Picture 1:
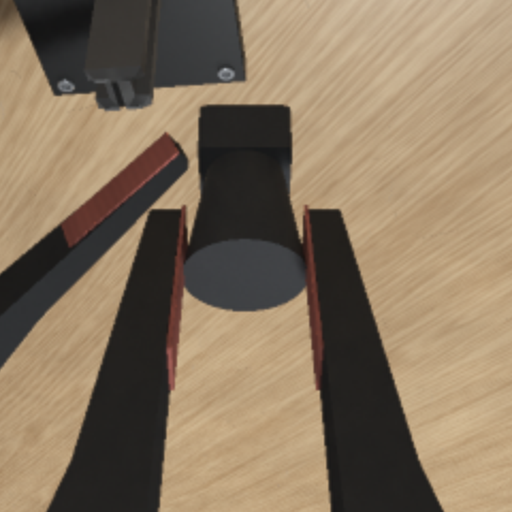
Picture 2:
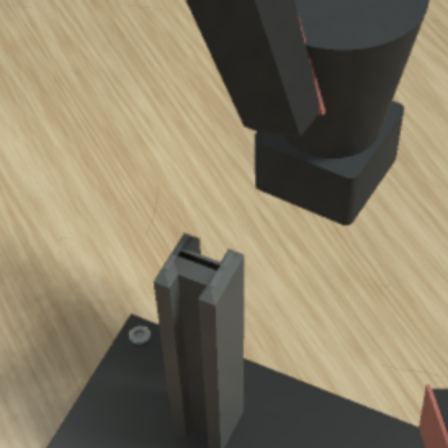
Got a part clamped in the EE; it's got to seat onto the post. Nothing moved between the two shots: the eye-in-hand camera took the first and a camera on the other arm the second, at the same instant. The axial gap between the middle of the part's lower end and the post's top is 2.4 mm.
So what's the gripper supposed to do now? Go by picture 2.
Roll the part 6.0 deg anticlockwise, as seen from its back end. Shift the part 20.8 mm to the left and 17.8 mm nearer to the camera. Then push it straight on.
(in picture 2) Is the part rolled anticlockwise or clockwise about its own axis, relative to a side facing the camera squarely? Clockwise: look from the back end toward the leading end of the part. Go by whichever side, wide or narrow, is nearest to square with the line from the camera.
Clockwise
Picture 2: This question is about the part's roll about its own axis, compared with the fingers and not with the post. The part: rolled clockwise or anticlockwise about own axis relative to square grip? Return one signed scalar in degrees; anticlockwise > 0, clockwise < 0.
0.0
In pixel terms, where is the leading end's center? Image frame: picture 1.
(244, 134)
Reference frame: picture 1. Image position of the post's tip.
(118, 94)
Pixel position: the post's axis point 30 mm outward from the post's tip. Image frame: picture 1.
(104, 217)
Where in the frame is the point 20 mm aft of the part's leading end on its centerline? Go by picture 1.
(245, 211)
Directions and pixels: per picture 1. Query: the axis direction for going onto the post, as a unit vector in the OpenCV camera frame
[0.00, -0.82, 0.58]
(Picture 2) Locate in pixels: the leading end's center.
(325, 172)
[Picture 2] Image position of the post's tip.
(198, 260)
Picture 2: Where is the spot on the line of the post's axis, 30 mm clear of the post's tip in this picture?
(190, 126)
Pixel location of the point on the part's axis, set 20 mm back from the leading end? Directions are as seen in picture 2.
(332, 80)
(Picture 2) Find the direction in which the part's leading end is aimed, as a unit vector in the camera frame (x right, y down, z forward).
[0.06, 0.51, 0.86]
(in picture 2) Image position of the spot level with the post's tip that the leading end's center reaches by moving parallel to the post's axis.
(324, 182)
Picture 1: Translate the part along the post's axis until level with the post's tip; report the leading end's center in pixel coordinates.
(244, 126)
